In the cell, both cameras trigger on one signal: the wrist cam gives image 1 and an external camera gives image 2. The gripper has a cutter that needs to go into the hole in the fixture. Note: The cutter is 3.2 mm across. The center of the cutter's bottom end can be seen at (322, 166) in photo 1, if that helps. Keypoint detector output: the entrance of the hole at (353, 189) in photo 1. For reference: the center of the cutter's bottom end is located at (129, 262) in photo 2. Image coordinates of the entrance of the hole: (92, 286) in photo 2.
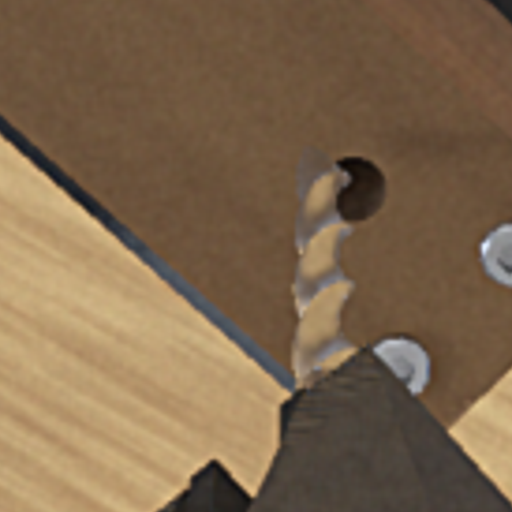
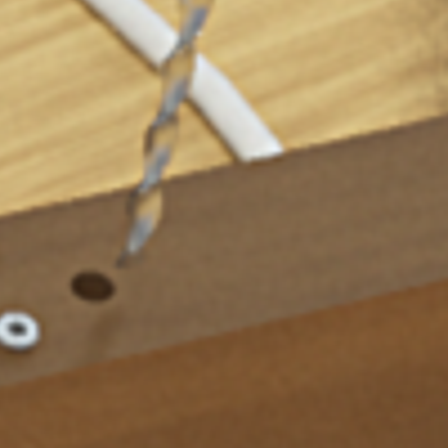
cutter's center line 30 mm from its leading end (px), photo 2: (193, 8)
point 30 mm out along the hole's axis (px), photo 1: (372, 425)
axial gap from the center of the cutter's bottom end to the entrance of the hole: 3 mm
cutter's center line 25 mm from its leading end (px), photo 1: (326, 342)
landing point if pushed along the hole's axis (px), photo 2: (124, 283)
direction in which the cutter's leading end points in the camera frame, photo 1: [0.01, -0.13, 0.99]
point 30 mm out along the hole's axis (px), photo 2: (145, 33)
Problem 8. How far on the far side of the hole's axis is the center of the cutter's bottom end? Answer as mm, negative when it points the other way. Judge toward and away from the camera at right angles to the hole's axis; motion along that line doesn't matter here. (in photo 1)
-3
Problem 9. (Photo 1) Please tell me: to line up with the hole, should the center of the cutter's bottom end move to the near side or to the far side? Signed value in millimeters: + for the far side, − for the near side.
3
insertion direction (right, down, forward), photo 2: [-0.10, 0.71, 0.70]
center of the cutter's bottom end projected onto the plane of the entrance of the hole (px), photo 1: (322, 151)
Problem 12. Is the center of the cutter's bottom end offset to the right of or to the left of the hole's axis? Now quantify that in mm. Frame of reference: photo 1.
left, 2 mm
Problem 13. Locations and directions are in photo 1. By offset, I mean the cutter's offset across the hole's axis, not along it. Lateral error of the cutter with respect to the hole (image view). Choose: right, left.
Left
